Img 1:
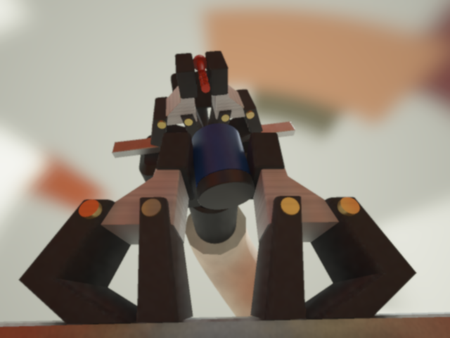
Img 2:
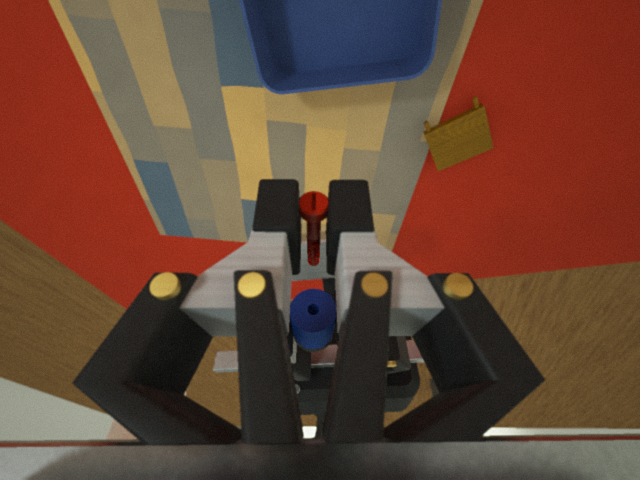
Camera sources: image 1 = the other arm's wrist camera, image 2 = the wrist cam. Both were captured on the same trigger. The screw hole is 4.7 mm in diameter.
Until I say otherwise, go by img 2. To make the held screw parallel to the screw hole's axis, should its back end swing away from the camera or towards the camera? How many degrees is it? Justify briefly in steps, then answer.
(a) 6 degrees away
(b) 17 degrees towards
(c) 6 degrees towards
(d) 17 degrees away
Tip at (313, 261)
20 mm back along its center line: (313, 225)
If it were straight, that would be at (313, 219)
The difference has a component of 5.7 px towards the camera
At about 2.77 px/mm, that's 5.7 / 2.77 = 2.1 mm
Its back end leans asin(2.1 / 20) = 6° that way, so its tip points away from the camera
Final answer: a
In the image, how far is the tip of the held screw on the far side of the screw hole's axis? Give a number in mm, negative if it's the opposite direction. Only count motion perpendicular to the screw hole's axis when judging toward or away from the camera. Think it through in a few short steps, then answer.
Img 2: tip at (313, 261), screw hole at (313, 309)
Img 1: tip at (205, 88), screw hole at (215, 141)
Let g be the gap along the axis, d the offset away from img 2's camera, and s the offset to the right in img 2
s ≈ 0.0 mm
In img 2 it looks 15.3 mm out along the axis: 0.42 g + 0.91 d = 15.3
In img 1 it looks 24.3 mm out along the axis: 0.75 g + 0.66 d + 0.07 s = 24.3
Solving: g = 29.6 mm, d = 3.1 mm
Final answer: 3.1
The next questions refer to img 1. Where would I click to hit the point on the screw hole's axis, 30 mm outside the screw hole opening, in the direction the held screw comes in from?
(206, 94)
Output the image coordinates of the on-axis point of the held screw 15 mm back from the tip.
(202, 73)
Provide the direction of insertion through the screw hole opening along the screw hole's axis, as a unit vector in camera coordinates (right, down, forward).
[0.17, 0.81, -0.55]
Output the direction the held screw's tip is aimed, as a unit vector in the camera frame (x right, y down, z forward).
[0.18, 0.75, -0.64]
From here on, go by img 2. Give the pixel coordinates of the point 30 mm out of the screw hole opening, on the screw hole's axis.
(313, 268)
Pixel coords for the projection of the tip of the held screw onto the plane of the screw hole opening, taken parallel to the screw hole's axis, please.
(313, 302)
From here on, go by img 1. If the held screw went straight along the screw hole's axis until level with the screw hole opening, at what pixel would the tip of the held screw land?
(215, 136)
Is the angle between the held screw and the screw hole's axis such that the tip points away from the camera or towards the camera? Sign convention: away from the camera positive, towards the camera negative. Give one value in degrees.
-6
